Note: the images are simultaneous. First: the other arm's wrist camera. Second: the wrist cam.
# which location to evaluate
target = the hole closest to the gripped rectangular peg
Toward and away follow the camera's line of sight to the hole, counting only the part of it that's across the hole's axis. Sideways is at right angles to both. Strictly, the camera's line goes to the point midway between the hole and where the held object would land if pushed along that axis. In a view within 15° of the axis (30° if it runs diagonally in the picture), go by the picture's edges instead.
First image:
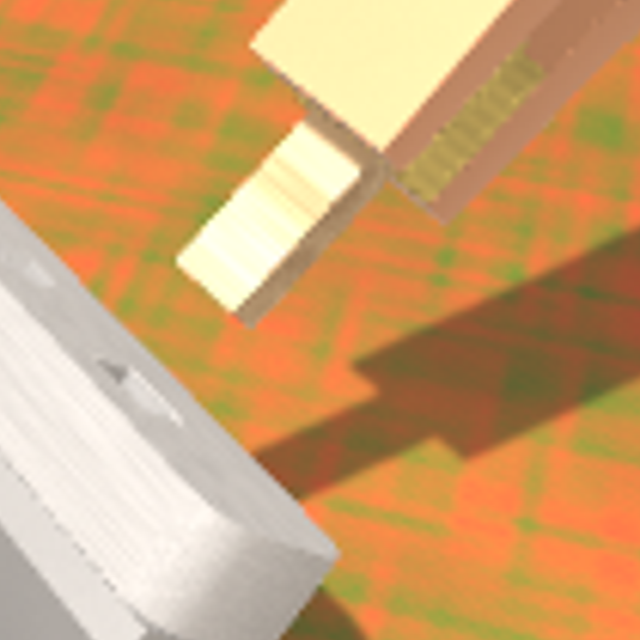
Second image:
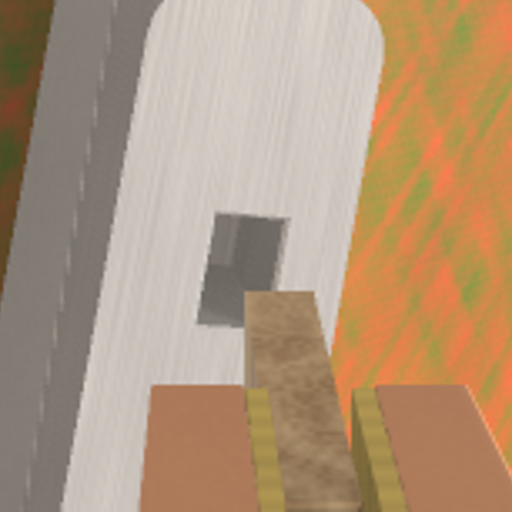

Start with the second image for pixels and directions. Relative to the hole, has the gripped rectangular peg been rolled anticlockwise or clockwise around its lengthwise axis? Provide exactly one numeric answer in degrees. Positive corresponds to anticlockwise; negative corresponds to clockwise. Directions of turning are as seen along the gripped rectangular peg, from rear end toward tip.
10

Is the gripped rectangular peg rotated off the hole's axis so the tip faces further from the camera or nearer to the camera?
further

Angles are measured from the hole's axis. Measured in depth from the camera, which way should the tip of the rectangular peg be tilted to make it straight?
Toward the camera

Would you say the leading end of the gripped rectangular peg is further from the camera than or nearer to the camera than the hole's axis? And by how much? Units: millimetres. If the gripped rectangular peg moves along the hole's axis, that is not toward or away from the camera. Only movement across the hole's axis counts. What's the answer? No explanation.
nearer, 1.0 mm

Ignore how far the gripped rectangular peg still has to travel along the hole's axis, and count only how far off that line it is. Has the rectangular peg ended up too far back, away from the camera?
No
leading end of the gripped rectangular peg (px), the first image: (212, 296)
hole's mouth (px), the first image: (137, 387)
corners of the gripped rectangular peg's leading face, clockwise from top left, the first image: (174, 261), (194, 278), (251, 330), (231, 314)
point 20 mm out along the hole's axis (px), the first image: (232, 254)
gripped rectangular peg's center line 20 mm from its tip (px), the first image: (326, 171)
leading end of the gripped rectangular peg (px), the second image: (278, 344)
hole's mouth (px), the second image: (241, 274)
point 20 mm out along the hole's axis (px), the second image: (300, 387)
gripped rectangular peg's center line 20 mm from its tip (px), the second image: (302, 479)
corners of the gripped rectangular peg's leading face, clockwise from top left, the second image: (244, 288), (313, 288), (313, 400), (244, 400)
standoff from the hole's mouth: 14.5 mm
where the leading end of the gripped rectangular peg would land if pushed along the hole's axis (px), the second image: (237, 265)
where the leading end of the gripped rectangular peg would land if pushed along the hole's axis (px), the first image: (144, 392)
